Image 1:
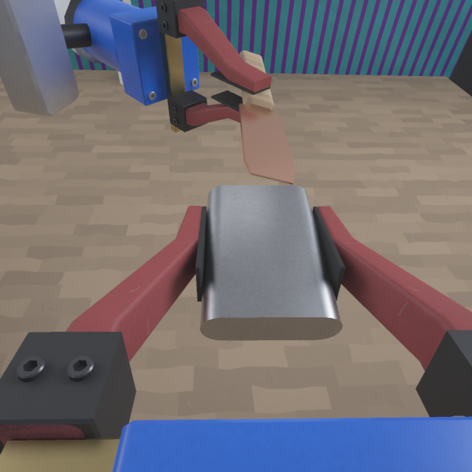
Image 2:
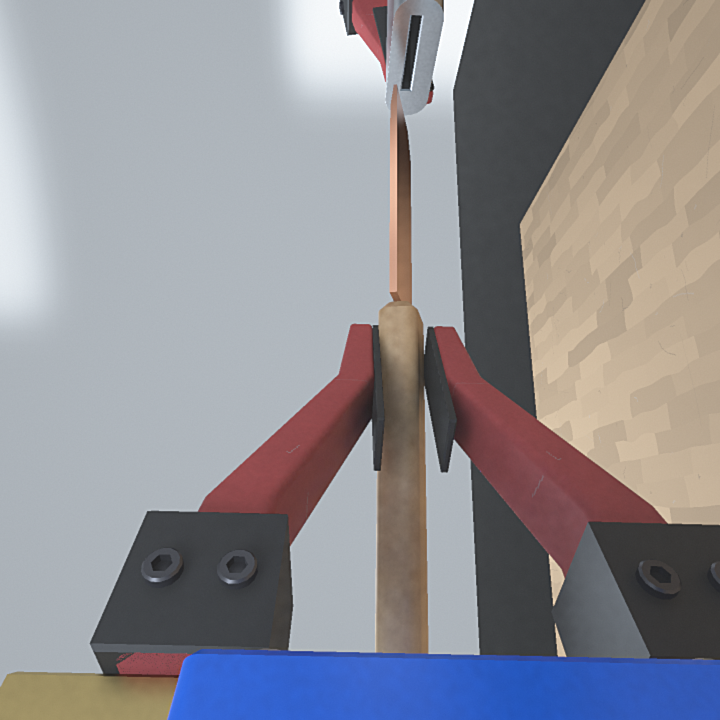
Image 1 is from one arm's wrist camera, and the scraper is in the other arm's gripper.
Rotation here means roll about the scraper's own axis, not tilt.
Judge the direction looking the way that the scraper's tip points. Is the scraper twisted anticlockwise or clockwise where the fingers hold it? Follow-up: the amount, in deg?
16.0° anticlockwise
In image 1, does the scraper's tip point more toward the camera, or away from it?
Toward
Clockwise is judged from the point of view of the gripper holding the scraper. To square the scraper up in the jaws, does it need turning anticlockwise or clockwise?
Clockwise
